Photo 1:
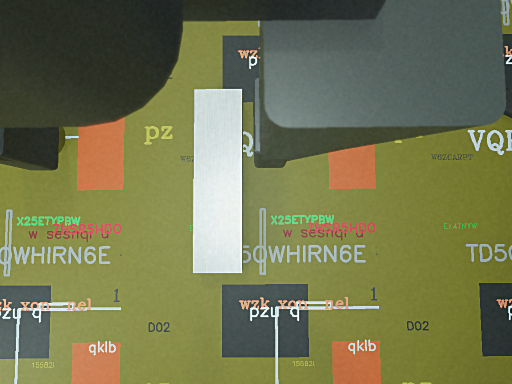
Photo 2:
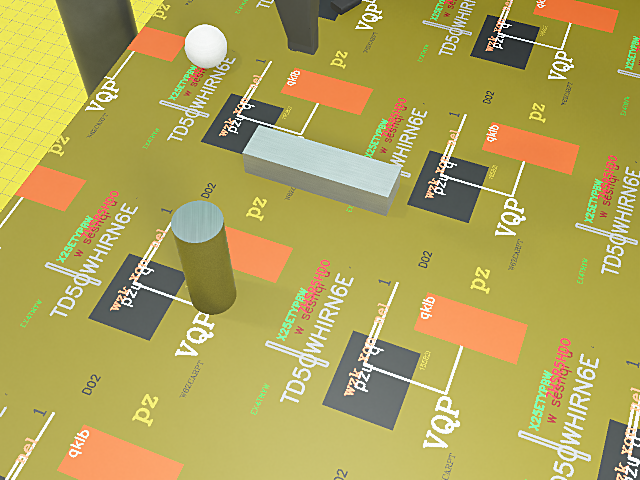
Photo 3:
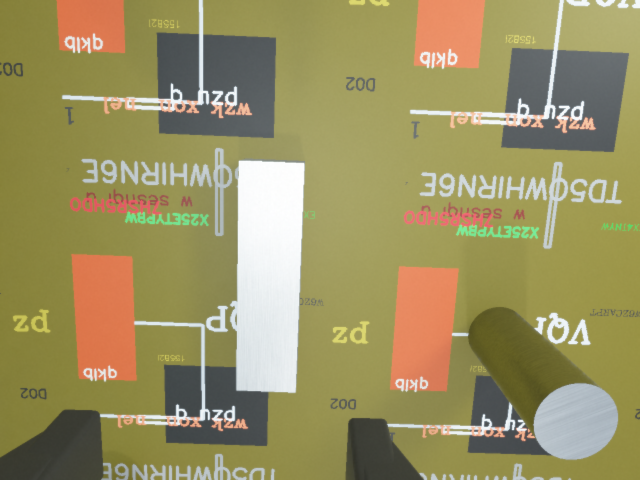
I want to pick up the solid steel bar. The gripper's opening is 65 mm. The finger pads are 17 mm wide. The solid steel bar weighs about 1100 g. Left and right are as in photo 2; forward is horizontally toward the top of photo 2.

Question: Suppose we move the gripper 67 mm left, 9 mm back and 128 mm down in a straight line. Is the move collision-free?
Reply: Yes
